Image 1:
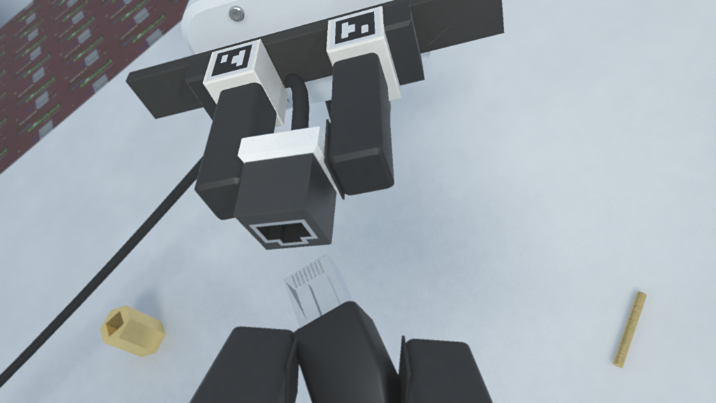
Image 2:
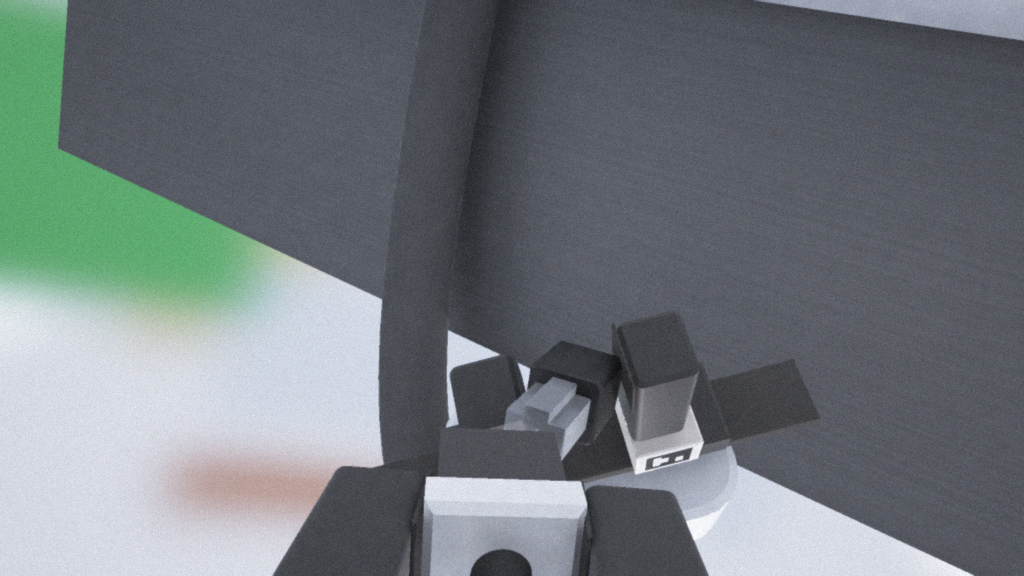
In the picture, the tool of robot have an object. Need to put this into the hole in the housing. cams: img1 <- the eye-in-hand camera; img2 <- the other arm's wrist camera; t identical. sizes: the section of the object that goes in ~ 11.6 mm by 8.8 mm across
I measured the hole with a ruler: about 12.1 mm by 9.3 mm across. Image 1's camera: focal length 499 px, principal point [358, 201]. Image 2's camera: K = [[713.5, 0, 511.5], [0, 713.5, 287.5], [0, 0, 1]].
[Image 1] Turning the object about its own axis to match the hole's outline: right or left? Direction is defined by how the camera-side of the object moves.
Right

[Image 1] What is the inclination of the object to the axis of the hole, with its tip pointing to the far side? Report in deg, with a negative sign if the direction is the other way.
14

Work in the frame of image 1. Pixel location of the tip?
[310, 272]

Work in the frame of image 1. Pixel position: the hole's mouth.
[284, 231]

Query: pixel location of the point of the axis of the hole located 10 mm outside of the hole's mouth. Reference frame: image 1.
[278, 269]

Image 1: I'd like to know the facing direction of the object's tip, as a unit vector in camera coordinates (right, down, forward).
[-0.37, -0.69, 0.62]

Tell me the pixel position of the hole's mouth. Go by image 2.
[493, 476]

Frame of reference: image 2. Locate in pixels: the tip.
[533, 435]

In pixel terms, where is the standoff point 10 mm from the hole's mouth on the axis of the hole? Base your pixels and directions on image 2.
[491, 445]

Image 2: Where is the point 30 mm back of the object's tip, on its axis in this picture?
[583, 380]

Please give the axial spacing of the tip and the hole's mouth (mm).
10.2 mm

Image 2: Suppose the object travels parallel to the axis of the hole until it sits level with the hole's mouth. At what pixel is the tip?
[539, 466]

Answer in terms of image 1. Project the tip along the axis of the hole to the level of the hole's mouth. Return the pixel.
[315, 233]
